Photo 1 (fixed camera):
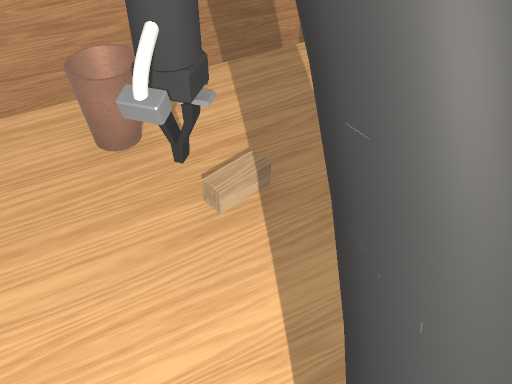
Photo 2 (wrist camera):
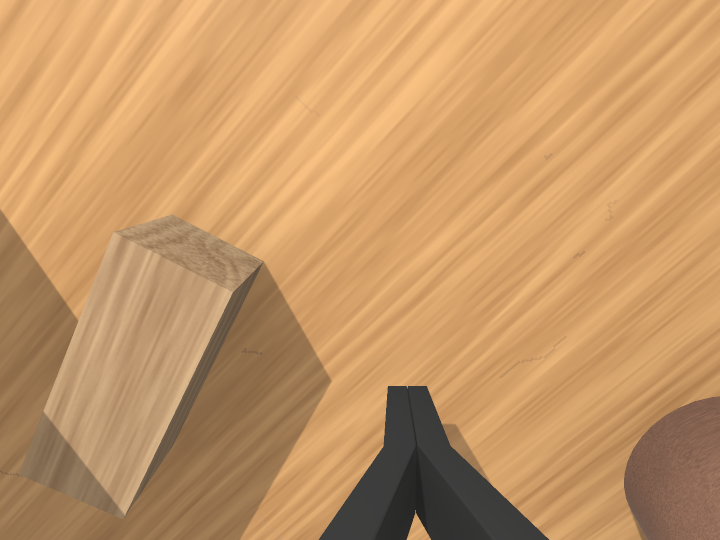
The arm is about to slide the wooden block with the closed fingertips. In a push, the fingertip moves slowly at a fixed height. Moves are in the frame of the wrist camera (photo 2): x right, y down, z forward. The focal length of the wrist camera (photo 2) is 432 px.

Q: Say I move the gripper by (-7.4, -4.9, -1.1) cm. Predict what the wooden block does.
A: It slides, and turns counterclockwise by about 45° (seen from above).

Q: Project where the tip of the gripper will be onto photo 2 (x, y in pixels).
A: (124, 243)

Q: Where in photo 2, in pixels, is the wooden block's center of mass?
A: (148, 361)

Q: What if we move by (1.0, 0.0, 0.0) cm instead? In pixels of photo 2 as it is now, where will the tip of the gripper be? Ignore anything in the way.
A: (441, 415)

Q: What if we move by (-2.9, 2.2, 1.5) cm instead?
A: (310, 469)
